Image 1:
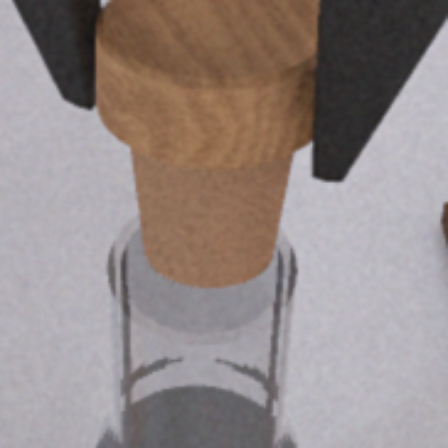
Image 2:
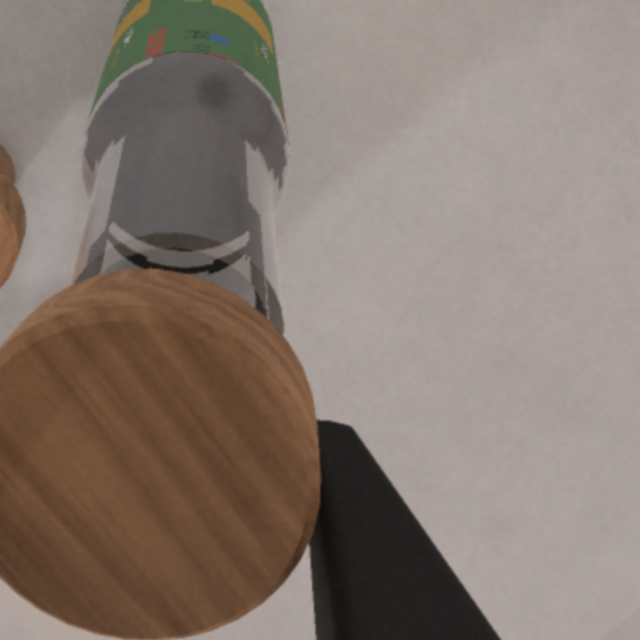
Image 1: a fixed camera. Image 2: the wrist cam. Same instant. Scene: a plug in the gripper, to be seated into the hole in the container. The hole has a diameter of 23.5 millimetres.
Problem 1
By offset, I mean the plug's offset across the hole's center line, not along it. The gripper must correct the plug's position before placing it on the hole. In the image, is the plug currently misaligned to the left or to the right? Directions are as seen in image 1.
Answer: To the right

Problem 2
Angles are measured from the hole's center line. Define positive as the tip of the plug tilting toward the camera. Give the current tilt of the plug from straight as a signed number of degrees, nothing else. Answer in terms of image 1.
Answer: 15

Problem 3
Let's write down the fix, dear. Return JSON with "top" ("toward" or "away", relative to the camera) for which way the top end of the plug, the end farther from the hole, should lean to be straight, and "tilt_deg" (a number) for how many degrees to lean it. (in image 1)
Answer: {"top": "toward", "tilt_deg": 15}
